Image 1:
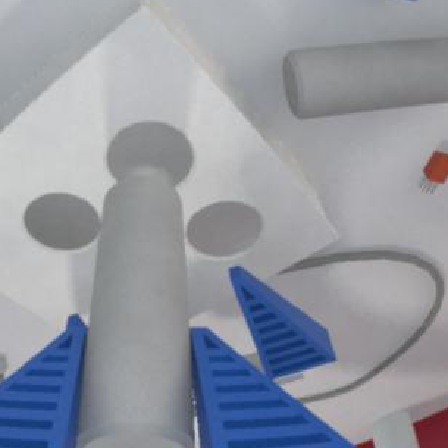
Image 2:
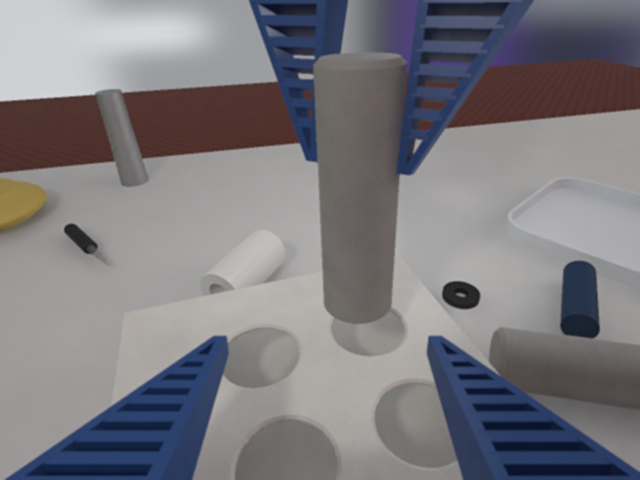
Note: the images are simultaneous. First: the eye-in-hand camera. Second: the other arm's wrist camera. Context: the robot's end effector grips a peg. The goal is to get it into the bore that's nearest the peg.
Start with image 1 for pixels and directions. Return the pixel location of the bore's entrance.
[150, 161]

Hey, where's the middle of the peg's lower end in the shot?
[142, 204]

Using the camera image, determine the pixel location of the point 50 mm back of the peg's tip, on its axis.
[139, 307]

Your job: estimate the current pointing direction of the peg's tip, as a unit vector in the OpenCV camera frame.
[0.03, -0.64, 0.77]

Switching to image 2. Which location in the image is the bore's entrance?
[367, 326]

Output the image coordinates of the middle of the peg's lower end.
[357, 304]

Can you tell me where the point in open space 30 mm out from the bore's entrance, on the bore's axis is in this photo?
[370, 274]

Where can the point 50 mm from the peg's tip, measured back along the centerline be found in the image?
[358, 197]

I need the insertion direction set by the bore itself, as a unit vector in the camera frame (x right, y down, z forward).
[0.02, 0.84, 0.54]

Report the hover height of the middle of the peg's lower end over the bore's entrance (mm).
18 mm

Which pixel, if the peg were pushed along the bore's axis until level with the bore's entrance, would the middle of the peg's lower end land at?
[356, 334]

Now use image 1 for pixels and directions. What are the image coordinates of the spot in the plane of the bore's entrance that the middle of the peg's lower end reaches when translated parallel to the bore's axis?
[142, 175]

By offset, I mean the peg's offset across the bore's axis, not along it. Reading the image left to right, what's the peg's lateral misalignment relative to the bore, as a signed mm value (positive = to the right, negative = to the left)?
-3 mm

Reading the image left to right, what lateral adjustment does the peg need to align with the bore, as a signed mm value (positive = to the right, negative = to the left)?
+3 mm

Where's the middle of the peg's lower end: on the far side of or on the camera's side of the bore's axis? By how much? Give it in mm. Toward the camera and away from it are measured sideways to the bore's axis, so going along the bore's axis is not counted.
far side, 7 mm

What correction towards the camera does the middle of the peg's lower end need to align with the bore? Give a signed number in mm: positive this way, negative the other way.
7

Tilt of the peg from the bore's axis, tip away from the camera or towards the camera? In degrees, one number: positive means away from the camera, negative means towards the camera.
2

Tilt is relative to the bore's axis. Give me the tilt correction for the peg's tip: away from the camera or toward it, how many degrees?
Toward the camera, 2°

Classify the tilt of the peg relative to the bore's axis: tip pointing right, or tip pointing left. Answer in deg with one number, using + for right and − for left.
1
